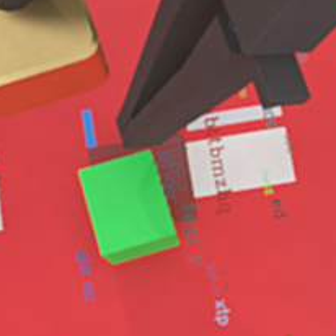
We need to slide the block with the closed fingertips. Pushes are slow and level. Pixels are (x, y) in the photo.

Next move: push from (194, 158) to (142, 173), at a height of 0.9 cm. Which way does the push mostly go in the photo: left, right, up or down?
left

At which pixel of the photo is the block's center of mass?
(131, 209)

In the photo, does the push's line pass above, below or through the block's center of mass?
Above it

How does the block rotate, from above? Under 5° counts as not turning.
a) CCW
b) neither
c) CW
a
